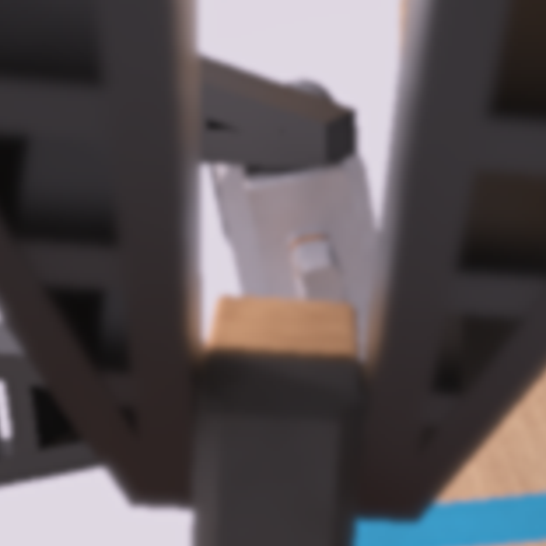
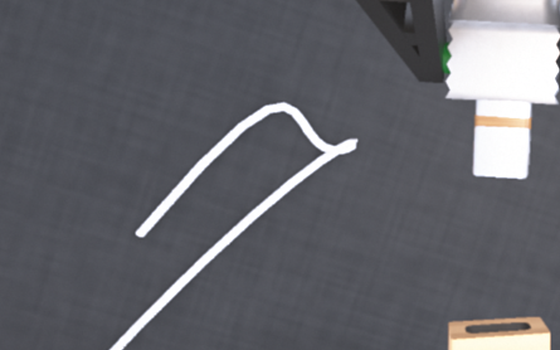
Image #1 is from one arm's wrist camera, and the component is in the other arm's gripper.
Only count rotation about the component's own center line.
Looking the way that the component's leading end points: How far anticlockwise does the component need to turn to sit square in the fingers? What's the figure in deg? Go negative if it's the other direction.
8
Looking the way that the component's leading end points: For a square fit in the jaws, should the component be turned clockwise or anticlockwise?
anticlockwise
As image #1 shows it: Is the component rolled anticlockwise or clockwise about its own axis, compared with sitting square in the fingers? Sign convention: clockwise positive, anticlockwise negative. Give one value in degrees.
-8
